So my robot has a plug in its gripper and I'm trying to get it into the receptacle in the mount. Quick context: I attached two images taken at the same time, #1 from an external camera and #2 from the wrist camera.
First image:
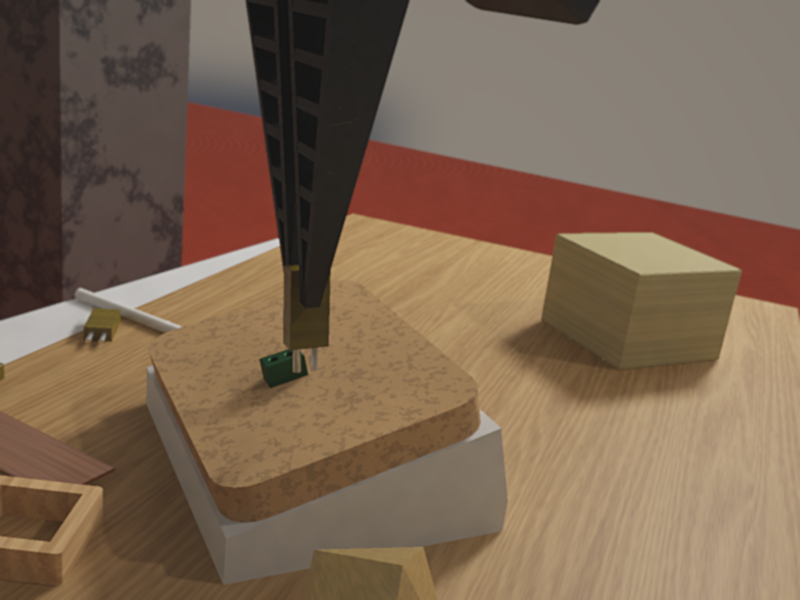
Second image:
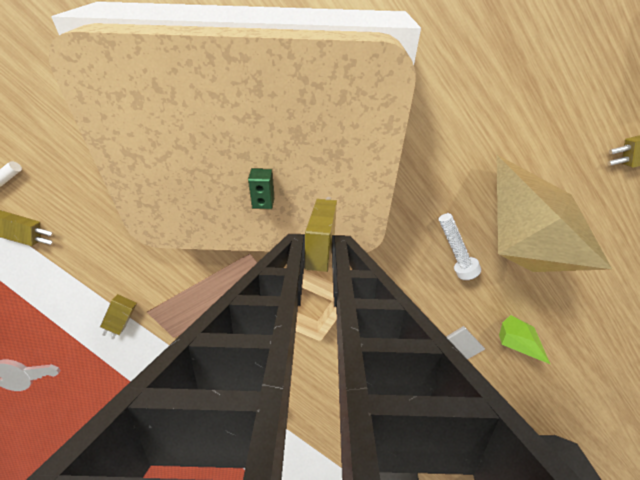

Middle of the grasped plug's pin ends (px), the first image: (305, 370)
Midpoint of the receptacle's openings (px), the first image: (281, 356)
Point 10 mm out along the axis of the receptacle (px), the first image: (275, 327)
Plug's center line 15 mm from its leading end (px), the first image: (306, 318)
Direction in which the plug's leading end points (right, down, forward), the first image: [-0.04, 0.97, 0.25]
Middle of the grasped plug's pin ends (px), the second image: (328, 207)
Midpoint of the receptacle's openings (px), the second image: (260, 195)
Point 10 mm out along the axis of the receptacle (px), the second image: (255, 213)
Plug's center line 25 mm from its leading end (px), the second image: (318, 244)
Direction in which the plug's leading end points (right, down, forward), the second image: [0.12, -0.47, 0.87]
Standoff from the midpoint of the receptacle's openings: 5.9 mm
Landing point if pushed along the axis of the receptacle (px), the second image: (328, 196)
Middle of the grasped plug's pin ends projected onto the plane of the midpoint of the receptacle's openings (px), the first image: (309, 388)
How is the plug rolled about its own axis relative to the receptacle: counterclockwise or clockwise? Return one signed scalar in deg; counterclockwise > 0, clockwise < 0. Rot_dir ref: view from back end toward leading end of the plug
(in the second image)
0
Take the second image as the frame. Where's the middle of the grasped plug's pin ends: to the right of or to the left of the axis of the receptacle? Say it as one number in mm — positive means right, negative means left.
22.6
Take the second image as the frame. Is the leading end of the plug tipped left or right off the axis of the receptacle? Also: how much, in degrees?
Right, 8°
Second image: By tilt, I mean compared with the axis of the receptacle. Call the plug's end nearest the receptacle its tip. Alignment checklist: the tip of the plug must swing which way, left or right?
left
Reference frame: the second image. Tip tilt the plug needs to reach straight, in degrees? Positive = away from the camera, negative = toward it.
-13°
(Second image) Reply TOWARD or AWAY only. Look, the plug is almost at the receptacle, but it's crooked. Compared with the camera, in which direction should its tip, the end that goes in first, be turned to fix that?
TOWARD
